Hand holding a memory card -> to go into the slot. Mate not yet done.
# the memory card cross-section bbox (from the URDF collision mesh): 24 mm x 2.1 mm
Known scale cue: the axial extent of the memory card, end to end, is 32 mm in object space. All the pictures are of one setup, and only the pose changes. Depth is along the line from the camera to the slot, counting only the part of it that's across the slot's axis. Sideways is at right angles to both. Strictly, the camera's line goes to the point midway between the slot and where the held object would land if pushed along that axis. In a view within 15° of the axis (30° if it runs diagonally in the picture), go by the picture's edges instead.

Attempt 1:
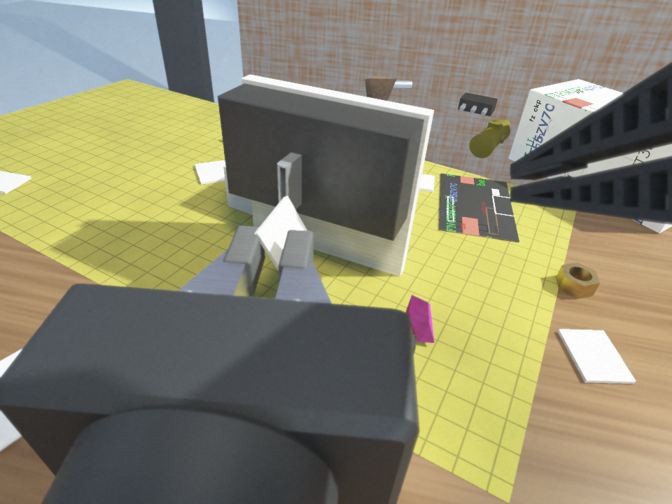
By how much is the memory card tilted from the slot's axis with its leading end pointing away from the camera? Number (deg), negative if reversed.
4
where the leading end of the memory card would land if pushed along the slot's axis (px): [302, 212]
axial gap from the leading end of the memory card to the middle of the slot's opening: 4.9 mm

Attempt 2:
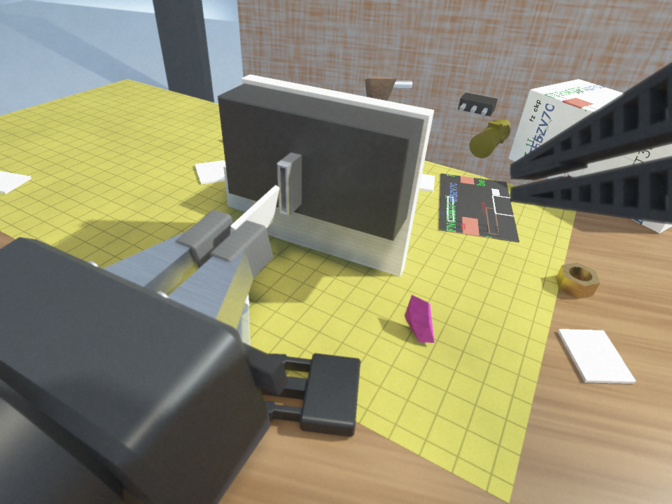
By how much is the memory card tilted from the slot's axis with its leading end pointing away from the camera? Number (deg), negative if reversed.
-9
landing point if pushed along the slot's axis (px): [283, 196]
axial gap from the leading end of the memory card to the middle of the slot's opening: 8.7 mm

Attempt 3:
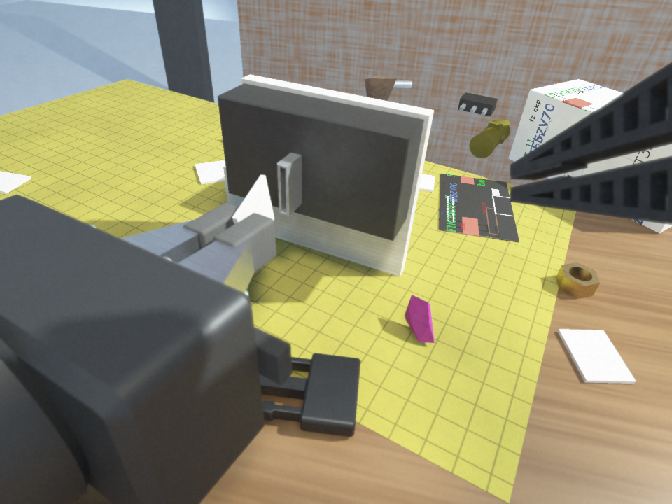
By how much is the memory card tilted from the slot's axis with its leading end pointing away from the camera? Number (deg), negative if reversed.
4
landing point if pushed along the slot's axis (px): [281, 186]
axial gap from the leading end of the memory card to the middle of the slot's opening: 12.0 mm

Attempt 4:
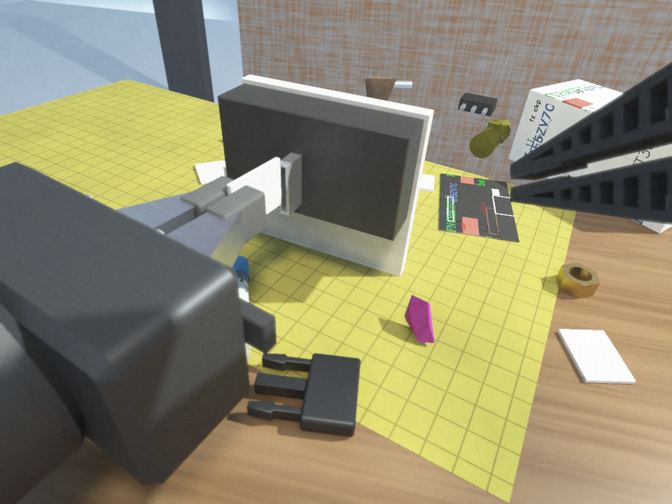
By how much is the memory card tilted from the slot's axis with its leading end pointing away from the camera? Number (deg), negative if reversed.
-6
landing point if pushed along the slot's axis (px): [283, 178]
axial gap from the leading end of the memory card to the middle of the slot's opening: 3.6 mm

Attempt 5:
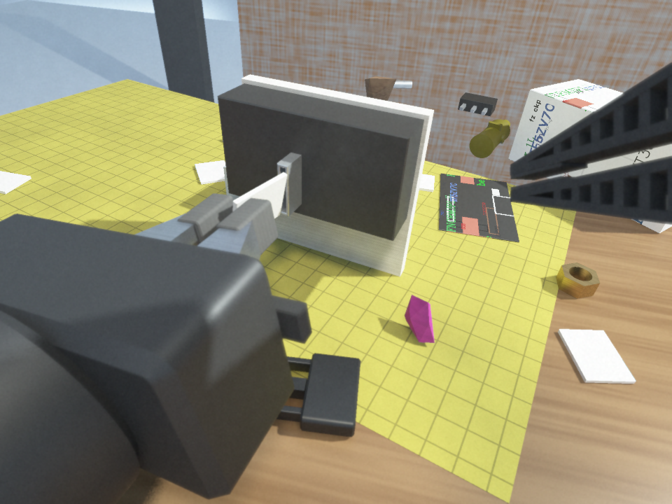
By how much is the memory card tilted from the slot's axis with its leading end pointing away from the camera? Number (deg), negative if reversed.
-6
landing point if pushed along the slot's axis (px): [288, 188]
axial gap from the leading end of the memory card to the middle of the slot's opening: 6.2 mm
